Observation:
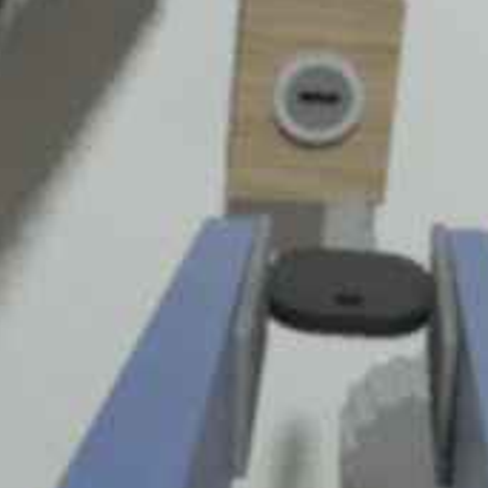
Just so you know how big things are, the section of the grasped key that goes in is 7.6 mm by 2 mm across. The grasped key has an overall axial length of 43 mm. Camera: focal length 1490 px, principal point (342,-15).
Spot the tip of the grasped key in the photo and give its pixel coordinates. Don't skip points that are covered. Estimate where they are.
(352,199)
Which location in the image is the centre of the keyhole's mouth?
(318,98)
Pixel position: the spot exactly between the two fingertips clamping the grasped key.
(349,280)
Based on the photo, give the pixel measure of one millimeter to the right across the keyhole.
5.1
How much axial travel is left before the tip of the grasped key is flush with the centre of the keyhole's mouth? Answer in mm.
66.8 mm
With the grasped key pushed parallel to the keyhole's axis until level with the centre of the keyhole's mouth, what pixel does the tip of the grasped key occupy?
(319,74)
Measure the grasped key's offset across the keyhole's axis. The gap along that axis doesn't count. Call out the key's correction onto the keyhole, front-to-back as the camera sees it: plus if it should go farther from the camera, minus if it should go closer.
+4.6 mm
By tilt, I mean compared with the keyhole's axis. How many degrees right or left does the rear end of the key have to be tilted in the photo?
6° right.
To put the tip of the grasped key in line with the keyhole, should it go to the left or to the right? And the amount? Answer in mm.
1.3 mm left
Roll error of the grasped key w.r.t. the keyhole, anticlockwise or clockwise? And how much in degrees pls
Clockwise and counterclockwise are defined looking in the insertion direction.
2° anticlockwise
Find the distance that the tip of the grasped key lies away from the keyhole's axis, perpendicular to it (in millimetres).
4.8
